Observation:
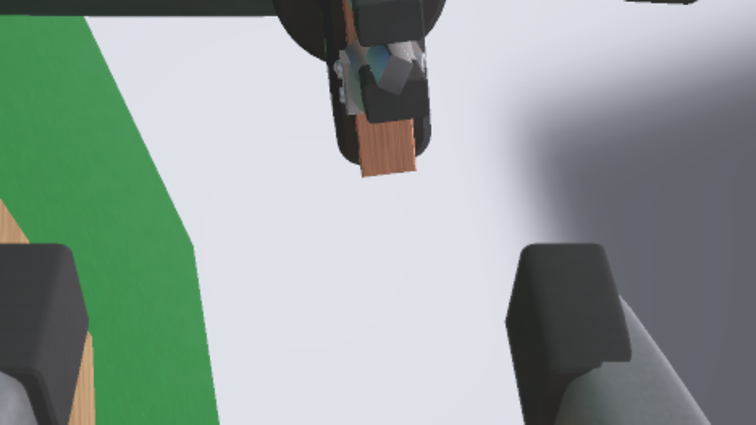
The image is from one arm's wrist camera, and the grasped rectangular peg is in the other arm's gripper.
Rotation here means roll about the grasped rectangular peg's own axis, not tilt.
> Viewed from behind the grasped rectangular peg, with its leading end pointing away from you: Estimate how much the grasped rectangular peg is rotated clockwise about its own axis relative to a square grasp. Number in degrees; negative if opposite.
-29
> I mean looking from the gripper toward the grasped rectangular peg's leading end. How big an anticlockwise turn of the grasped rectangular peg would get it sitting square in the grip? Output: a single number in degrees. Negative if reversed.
-29
